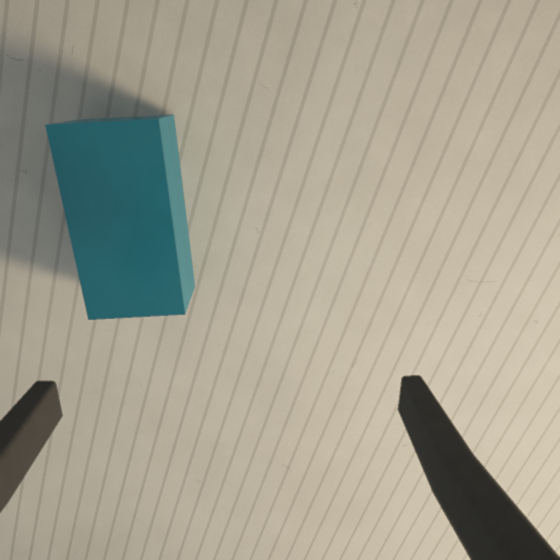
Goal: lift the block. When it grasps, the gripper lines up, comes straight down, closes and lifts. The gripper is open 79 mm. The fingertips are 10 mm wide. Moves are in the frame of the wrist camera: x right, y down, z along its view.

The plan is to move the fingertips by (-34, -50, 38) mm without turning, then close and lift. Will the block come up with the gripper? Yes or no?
Yes

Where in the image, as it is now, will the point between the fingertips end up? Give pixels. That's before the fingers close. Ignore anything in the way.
(136, 207)

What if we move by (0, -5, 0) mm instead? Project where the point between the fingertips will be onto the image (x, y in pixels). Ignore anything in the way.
(231, 375)

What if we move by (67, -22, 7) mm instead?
(505, 301)
